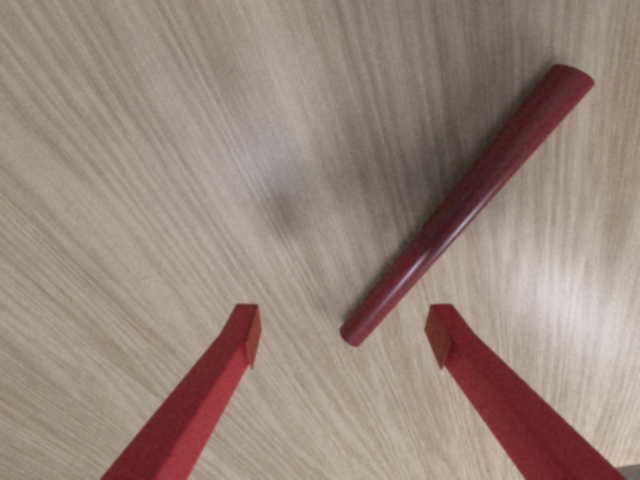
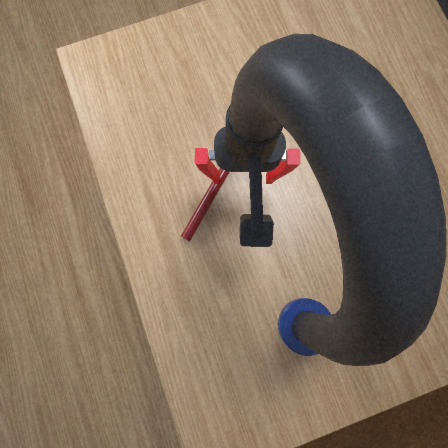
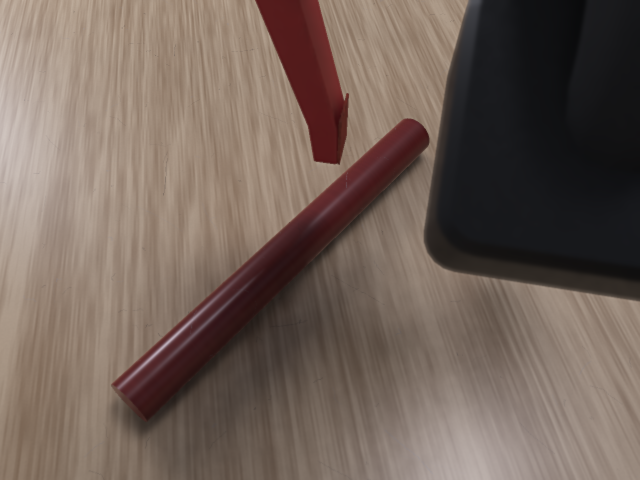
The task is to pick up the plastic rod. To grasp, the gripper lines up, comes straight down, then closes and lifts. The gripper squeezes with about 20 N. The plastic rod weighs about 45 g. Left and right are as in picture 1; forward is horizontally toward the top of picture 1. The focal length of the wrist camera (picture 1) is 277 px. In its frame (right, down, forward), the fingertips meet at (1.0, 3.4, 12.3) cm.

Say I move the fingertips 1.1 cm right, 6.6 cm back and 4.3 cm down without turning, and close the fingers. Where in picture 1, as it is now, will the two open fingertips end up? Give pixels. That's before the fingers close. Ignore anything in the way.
(298, 340) and (404, 340)

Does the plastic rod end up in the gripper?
No.

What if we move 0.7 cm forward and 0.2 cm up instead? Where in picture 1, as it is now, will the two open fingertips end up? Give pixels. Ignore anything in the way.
(257, 308) and (431, 308)

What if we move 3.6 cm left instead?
(179, 316) and (345, 316)
